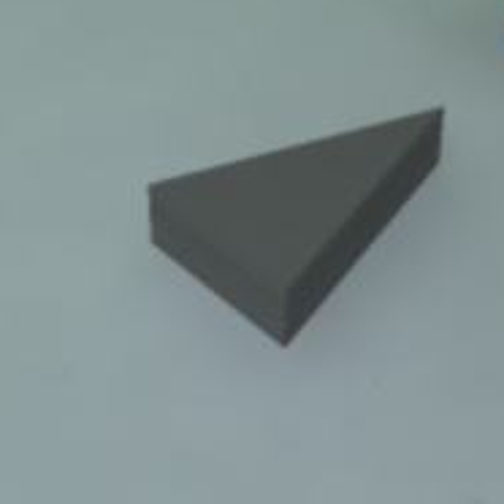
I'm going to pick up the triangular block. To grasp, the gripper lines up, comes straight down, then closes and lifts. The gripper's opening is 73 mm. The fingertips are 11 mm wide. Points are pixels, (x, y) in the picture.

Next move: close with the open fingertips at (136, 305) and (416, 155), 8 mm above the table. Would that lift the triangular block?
No.
